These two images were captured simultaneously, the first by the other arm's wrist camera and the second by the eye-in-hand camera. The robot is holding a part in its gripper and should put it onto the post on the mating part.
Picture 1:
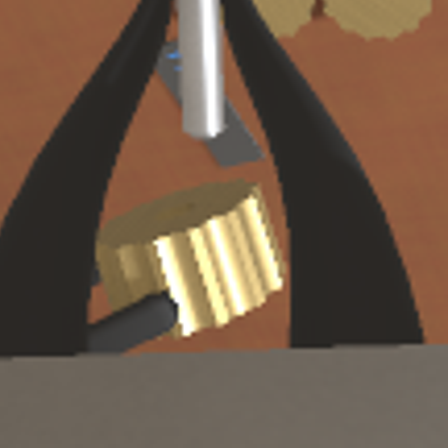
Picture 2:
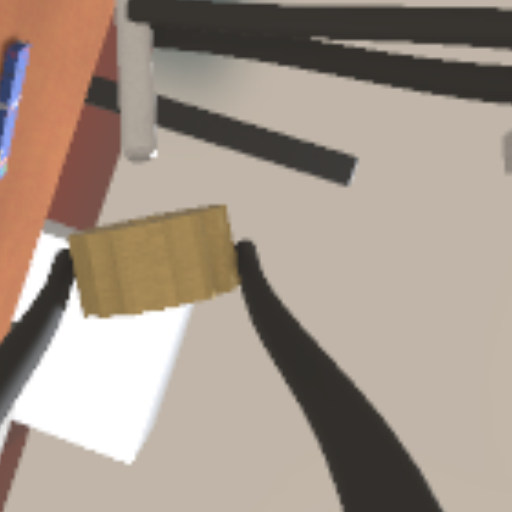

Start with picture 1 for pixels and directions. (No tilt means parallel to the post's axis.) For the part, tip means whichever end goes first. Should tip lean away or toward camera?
toward
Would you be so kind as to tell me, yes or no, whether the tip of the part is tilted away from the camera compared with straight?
Yes
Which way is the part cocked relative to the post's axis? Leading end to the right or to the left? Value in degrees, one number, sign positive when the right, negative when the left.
-15
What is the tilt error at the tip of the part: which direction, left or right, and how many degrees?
Left, 15°
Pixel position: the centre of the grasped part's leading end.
(173, 212)
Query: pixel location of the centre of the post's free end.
(204, 133)
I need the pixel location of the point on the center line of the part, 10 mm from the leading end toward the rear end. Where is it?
(192, 269)
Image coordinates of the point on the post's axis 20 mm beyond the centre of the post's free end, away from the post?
(209, 246)
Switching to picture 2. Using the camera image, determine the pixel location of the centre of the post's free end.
(140, 158)
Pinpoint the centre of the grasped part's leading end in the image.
(145, 220)
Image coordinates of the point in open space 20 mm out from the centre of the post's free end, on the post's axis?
(145, 258)
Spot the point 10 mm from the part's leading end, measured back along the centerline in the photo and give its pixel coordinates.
(156, 272)
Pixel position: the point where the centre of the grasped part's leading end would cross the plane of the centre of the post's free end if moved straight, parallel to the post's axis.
(142, 148)
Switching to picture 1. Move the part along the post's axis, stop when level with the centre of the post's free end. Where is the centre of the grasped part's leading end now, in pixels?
(170, 133)
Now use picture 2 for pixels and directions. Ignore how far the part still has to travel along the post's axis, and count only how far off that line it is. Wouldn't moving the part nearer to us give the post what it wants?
No
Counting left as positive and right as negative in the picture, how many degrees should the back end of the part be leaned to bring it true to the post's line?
8°
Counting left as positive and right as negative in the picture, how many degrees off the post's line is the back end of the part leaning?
-8°
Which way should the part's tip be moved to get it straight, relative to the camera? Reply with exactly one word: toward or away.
away
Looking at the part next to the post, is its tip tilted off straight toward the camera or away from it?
Its tip is tilted off toward the camera.
